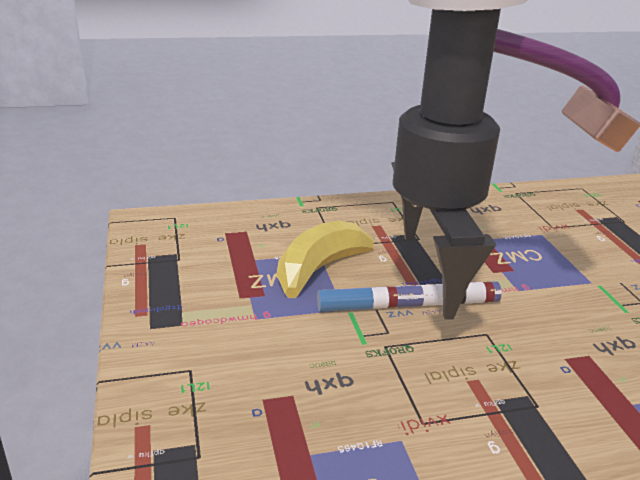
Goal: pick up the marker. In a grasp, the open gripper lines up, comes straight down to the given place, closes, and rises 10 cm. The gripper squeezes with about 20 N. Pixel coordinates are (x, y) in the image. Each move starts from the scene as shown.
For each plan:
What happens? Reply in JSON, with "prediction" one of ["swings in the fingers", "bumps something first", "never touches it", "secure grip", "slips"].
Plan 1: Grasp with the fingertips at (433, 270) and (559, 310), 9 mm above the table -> {"prediction": "slips"}
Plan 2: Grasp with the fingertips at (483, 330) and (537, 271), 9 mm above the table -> {"prediction": "never touches it"}
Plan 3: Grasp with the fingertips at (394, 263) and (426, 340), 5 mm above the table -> {"prediction": "secure grip"}
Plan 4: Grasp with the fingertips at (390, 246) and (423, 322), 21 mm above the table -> {"prediction": "never touches it"}
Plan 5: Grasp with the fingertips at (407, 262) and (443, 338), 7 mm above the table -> {"prediction": "secure grip"}
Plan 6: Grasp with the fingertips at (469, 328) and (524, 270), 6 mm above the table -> {"prediction": "slips"}
